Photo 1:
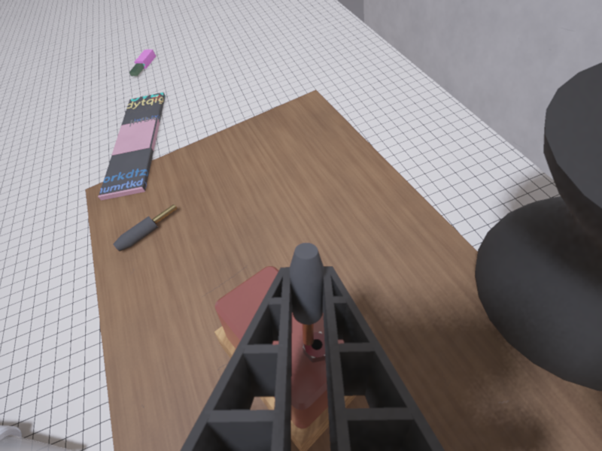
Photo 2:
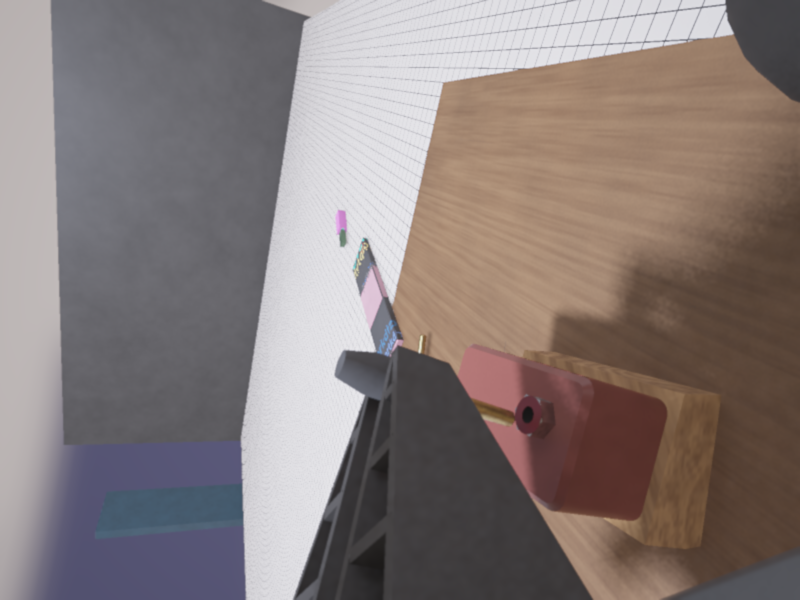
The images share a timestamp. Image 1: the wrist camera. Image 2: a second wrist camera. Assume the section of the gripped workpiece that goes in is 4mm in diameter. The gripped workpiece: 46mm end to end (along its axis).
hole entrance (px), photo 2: (527, 414)
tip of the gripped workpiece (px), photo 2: (511, 419)
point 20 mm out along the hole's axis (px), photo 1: (317, 318)
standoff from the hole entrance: 0.27 cm
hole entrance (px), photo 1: (316, 344)
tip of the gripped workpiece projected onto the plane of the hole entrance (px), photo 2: (520, 421)
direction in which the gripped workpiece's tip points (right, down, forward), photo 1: [0.03, 0.76, 0.65]
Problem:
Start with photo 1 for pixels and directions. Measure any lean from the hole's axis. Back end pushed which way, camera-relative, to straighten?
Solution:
Toward the camera.
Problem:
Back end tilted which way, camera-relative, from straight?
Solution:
Away from the camera.
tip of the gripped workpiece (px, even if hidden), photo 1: (308, 341)
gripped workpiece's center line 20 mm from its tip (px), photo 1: (307, 308)
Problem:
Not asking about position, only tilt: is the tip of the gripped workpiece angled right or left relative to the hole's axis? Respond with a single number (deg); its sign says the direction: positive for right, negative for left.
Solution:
+1
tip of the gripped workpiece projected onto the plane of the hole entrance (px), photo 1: (308, 344)
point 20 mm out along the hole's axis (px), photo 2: (460, 399)
